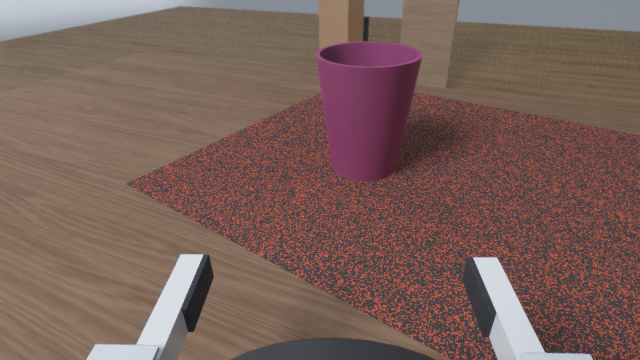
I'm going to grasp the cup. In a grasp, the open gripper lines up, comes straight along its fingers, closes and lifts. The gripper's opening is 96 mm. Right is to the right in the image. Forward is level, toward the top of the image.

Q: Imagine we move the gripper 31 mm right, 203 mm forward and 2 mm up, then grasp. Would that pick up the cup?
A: Yes

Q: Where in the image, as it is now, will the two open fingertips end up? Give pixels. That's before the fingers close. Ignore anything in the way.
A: (307, 89) and (425, 88)
